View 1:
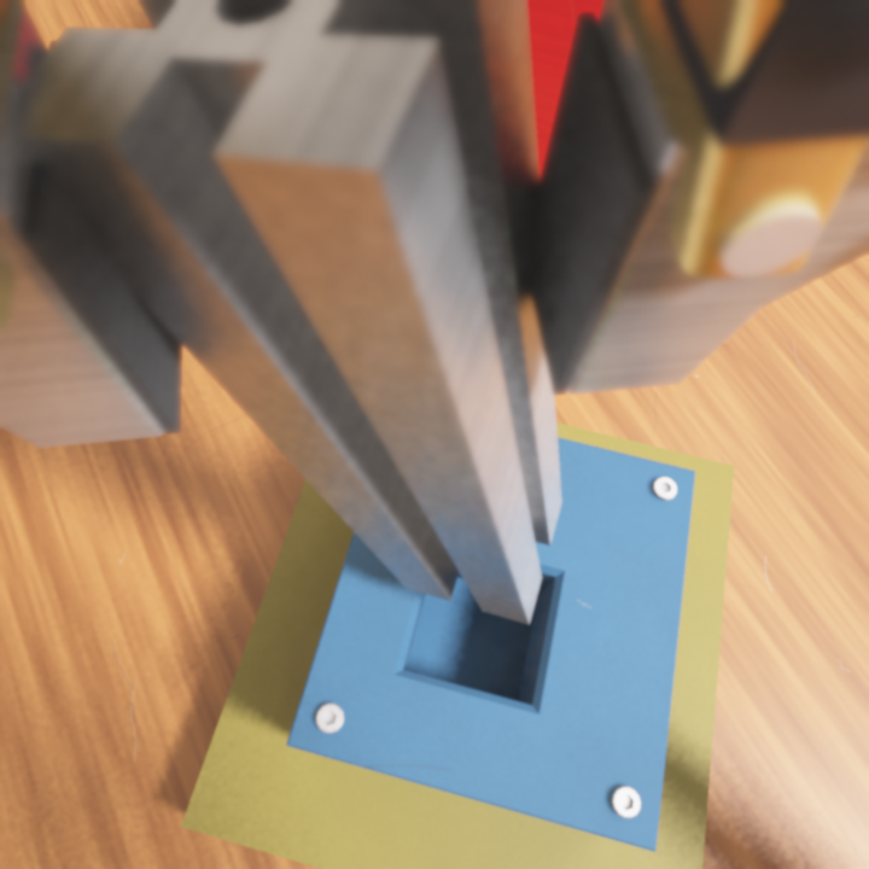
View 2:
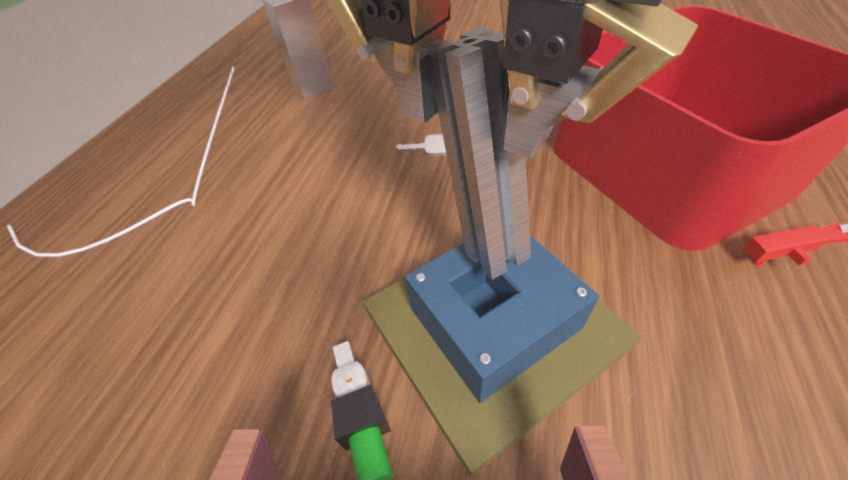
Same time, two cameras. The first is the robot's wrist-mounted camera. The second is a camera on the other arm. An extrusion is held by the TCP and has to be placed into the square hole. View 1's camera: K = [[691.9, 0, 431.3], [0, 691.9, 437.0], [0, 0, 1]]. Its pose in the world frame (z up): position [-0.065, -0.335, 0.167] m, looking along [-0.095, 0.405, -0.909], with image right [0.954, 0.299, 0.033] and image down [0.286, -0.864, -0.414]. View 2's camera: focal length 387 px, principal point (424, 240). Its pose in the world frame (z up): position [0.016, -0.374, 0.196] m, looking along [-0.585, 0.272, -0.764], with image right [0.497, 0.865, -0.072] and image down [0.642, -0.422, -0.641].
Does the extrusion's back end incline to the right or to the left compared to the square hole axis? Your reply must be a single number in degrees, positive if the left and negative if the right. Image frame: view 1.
13

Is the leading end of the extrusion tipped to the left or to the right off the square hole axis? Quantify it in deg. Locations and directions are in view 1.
right, 13°

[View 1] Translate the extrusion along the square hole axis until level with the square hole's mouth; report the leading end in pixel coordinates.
(477, 563)

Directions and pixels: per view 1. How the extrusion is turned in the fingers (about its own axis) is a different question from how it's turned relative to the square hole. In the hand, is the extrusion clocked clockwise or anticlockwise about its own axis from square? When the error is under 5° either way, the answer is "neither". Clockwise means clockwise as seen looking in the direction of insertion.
clockwise

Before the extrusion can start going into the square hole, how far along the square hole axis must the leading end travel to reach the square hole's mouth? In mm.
12 mm

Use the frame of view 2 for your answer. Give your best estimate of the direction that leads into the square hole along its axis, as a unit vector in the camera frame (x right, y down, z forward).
[0.07, 0.64, 0.76]

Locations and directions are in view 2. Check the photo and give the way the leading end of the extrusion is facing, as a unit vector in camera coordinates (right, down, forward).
[0.21, 0.75, 0.63]

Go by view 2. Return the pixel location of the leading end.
(497, 256)

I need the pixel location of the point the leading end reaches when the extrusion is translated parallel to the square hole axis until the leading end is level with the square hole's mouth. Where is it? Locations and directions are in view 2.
(495, 271)

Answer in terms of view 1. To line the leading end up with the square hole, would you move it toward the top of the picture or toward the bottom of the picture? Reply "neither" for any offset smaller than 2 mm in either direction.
down

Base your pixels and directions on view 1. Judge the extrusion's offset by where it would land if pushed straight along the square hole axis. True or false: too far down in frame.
False

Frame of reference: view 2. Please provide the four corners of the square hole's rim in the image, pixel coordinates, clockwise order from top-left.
(449, 281), (487, 258), (518, 290), (479, 315)

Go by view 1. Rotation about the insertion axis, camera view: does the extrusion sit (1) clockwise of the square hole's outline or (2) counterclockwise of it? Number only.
1

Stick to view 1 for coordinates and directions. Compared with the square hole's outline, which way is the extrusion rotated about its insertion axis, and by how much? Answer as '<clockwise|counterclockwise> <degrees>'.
clockwise 4

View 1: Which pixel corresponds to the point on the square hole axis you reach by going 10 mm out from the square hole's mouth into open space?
(488, 609)

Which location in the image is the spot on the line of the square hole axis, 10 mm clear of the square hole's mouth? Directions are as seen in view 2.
(484, 272)

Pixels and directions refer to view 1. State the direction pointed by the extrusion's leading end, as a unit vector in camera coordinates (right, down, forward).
[0.19, 0.43, 0.88]

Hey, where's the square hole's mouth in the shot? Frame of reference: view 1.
(482, 620)

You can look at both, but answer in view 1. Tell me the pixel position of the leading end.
(484, 545)

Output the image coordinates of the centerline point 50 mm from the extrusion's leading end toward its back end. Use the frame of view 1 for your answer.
(420, 389)

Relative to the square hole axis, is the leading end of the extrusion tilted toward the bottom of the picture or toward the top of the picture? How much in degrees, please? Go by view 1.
down, 2°

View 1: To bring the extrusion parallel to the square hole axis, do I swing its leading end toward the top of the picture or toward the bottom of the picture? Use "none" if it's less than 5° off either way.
none

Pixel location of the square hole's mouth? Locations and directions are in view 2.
(483, 285)
